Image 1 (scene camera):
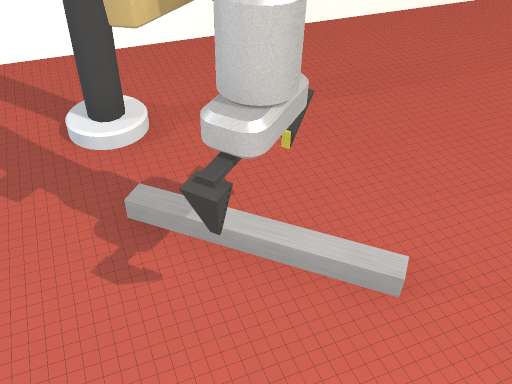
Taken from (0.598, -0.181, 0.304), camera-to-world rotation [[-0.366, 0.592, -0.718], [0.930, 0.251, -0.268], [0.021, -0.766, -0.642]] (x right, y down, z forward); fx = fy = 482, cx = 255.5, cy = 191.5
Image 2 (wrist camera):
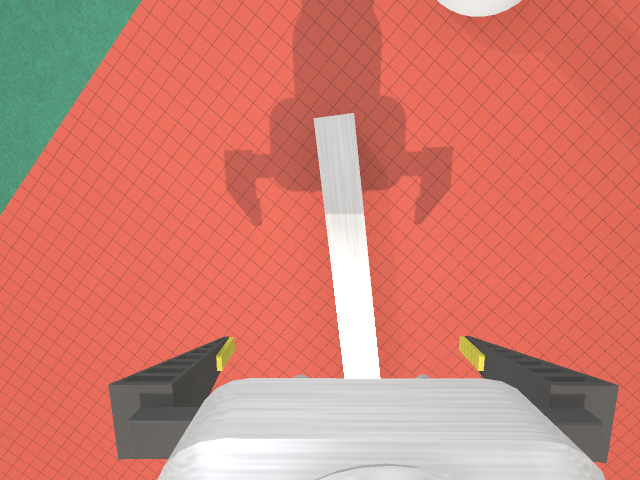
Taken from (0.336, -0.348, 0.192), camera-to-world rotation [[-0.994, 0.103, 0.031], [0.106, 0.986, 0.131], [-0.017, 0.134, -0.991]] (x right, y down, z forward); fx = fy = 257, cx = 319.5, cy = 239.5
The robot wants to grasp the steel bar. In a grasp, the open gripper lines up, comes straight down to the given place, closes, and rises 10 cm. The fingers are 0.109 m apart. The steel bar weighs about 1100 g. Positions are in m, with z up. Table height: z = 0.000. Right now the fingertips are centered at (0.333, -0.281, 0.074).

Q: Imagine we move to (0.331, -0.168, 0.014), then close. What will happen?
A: It swings in the fingers, since they grip too far from its center of mass.

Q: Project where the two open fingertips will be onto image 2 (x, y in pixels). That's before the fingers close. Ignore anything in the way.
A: (285, 435) and (425, 436)
